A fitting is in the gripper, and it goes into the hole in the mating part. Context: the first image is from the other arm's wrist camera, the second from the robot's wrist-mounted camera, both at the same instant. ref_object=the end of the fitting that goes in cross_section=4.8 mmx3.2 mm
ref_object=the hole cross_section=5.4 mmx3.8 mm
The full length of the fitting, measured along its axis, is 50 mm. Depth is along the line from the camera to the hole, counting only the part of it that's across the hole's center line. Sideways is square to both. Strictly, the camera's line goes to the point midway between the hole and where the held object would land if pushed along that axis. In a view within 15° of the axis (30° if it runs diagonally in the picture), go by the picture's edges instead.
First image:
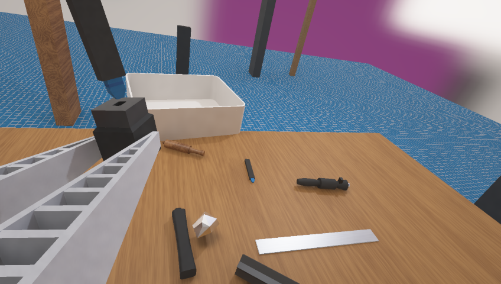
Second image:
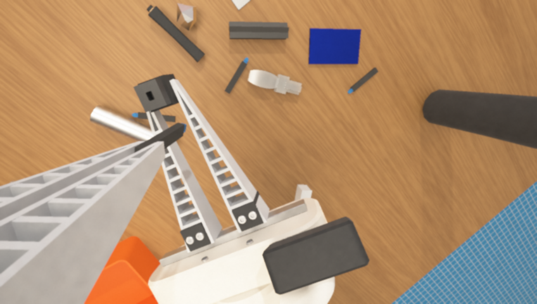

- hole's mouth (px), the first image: (119, 103)
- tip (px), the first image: (119, 98)
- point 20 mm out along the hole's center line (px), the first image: (105, 55)
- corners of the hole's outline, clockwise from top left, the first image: (111, 105), (118, 101), (126, 101), (119, 105)
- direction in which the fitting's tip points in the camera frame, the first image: [0.10, 0.87, 0.48]
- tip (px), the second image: (185, 126)
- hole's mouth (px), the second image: (150, 96)
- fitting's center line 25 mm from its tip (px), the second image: (165, 138)
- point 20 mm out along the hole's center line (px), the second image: (133, 100)
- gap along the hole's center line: 10.5 mm
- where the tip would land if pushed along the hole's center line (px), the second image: (190, 122)
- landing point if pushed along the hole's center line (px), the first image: (128, 127)
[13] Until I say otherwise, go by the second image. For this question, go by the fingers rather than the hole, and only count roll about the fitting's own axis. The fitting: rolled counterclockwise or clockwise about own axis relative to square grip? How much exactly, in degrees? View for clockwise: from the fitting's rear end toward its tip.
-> Hard to tell from this view: somewhere between 29° clockwise and 1° clockwise. I'd look again from closer, or from another side.
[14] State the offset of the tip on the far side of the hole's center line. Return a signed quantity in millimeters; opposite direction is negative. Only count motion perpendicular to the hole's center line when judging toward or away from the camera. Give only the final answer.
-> -15.2
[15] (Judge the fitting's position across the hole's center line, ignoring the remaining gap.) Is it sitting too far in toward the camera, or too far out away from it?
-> Too far in toward the camera
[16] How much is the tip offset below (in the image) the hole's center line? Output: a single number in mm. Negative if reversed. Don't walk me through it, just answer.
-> 24.5
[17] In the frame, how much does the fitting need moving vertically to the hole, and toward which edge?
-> 24.5 mm, toward the top edge
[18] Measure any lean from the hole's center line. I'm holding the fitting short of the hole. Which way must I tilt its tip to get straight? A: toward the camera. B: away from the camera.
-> B
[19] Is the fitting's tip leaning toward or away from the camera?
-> It's leaning toward the camera.
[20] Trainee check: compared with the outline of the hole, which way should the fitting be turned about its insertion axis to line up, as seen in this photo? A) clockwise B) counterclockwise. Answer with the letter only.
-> B
